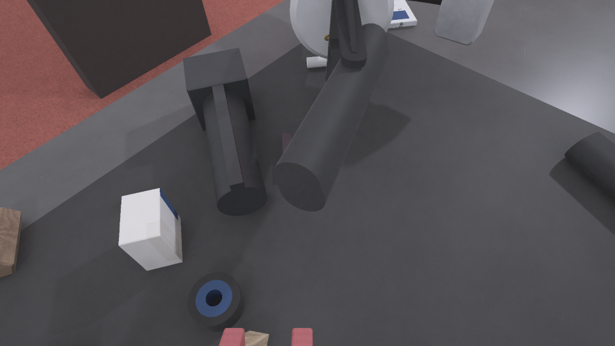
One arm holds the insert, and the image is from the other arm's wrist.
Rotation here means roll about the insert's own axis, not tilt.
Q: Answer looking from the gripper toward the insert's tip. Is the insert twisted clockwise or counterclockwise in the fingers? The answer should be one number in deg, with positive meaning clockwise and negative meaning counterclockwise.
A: +17
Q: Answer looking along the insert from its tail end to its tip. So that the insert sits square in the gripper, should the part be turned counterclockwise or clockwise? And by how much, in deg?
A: counterclockwise, 17 degrees
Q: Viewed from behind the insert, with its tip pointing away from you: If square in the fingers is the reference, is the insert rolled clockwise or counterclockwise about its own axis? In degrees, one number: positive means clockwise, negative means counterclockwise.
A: +17
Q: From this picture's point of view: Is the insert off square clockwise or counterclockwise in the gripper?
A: counterclockwise
